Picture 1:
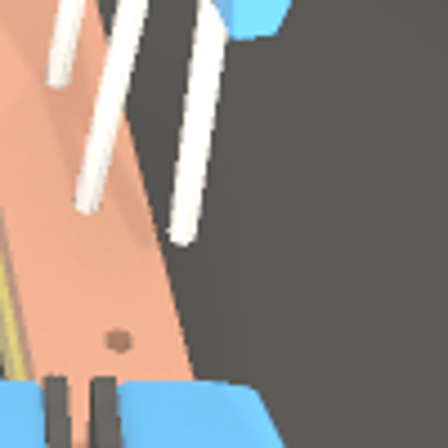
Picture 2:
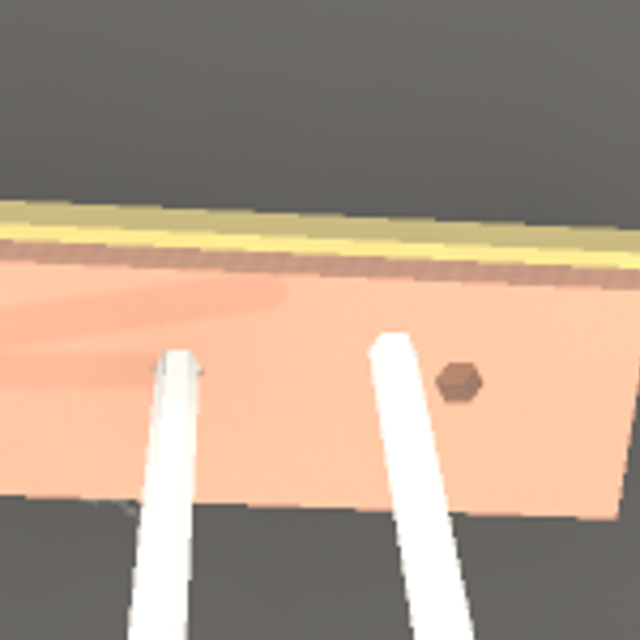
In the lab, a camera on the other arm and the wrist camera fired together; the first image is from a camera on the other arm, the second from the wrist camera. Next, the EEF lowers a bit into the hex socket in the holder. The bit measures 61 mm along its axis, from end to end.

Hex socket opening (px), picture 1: (118, 340)
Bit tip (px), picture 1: (181, 235)
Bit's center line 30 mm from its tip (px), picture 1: (206, 64)
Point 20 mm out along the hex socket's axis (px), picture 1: (148, 235)
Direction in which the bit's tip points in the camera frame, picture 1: [0.04, 0.57, 0.82]
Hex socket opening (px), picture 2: (458, 383)
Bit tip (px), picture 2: (392, 349)
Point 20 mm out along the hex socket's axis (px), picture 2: (490, 504)
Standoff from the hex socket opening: 11.3 mm
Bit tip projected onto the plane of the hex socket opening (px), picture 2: (380, 290)
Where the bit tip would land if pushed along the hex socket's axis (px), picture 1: (164, 293)
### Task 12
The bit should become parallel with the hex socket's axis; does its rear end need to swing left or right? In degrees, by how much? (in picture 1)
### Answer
Right, 5°
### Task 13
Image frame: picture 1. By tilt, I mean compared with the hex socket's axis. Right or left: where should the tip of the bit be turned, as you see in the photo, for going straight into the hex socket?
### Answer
left
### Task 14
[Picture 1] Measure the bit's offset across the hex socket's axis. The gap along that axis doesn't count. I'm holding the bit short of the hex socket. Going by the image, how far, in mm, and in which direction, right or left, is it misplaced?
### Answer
3.6 mm, right
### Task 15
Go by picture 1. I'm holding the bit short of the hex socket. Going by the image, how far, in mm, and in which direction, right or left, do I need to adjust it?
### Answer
3.6 mm, left
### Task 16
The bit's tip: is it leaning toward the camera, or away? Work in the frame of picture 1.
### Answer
away
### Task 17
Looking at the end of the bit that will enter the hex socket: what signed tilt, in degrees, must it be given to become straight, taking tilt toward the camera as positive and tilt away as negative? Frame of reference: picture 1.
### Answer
4°
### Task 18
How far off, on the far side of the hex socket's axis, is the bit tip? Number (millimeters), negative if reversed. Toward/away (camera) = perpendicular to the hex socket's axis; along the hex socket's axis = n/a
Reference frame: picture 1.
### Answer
8.6
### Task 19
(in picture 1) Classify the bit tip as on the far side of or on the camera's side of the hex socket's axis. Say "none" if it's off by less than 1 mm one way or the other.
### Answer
Far side
